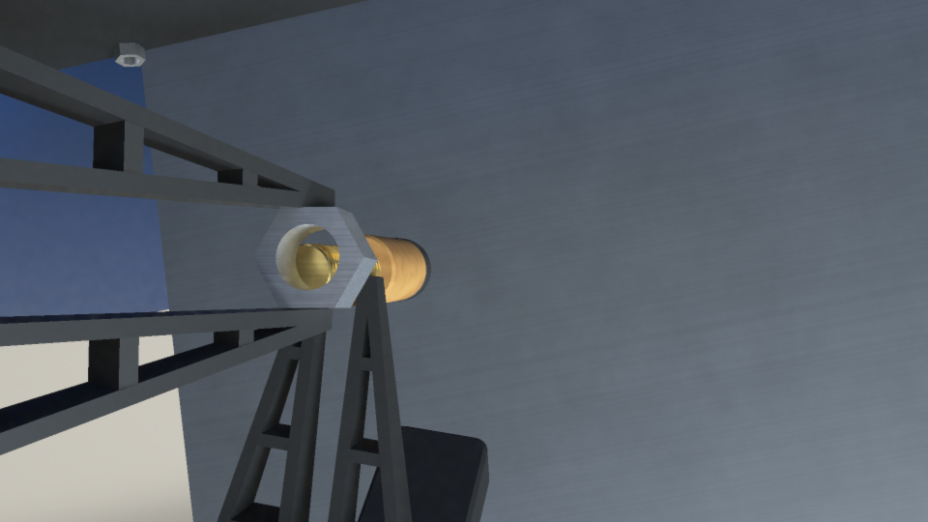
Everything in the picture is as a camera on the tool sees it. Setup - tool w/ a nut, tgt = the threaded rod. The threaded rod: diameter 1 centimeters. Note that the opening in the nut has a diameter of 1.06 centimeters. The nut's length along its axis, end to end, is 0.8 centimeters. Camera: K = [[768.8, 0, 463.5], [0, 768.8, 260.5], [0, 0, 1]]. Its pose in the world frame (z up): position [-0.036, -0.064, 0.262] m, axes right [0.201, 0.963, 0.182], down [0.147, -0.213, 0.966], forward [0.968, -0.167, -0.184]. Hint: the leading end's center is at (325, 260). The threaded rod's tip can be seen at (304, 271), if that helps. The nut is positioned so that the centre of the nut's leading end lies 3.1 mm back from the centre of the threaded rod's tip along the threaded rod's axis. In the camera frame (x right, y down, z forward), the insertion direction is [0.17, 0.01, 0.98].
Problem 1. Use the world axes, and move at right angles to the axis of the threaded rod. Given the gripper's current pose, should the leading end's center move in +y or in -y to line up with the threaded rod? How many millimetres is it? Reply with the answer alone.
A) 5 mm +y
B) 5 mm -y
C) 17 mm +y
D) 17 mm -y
B
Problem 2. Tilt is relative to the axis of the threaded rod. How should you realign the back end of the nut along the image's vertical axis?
Tilt it down
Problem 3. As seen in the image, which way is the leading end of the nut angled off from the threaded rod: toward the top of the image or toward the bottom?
bottom
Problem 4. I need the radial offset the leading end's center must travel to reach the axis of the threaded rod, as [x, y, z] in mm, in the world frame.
[0.1, -5.3, 0.7]
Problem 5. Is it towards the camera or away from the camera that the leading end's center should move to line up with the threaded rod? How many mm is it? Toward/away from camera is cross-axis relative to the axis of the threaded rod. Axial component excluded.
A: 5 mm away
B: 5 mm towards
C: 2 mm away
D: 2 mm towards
A
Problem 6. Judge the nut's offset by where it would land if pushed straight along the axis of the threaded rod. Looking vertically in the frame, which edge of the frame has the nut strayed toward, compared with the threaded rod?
The top edge
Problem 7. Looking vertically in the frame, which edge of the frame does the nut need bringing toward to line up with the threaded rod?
The bottom edge
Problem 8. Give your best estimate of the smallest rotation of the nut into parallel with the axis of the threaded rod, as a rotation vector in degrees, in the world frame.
[0, 3, 1]
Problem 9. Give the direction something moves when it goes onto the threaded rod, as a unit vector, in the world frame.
[0.99, 0.00, -0.14]
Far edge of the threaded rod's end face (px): (278, 271)
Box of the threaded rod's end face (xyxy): [278, 244, 330, 298]
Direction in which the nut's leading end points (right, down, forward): [0.16, 0.06, 0.99]
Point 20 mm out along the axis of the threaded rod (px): (253, 272)
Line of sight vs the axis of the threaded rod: 22°
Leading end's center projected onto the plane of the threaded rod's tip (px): (331, 260)
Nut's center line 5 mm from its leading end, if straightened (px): (314, 260)
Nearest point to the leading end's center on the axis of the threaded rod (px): (297, 271)
